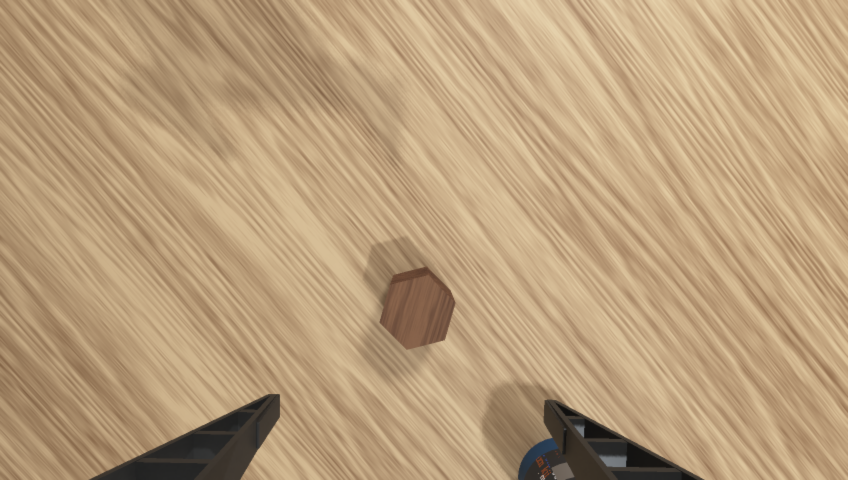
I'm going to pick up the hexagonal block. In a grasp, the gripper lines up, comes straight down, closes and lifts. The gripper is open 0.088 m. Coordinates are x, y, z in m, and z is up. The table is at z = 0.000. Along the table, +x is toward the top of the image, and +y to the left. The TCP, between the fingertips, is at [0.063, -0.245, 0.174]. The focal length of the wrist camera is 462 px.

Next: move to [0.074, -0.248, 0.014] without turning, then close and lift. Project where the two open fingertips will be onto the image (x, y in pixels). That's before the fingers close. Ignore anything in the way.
[355, 288] and [484, 291]

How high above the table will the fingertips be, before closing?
0.014 m

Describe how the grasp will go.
It's held firmly, and lifts cleanly.

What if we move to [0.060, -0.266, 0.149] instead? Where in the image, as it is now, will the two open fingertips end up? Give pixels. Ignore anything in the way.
[354, 384] and [579, 389]

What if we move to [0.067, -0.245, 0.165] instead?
[287, 385] and [537, 390]

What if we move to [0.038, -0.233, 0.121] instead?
[290, 410] and [485, 413]

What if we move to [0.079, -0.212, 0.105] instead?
[254, 312] and [438, 316]

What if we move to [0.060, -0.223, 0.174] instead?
[215, 417] and [479, 422]

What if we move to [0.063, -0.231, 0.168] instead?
[244, 398] and [499, 404]

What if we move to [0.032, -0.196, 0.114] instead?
[215, 415] and [404, 418]
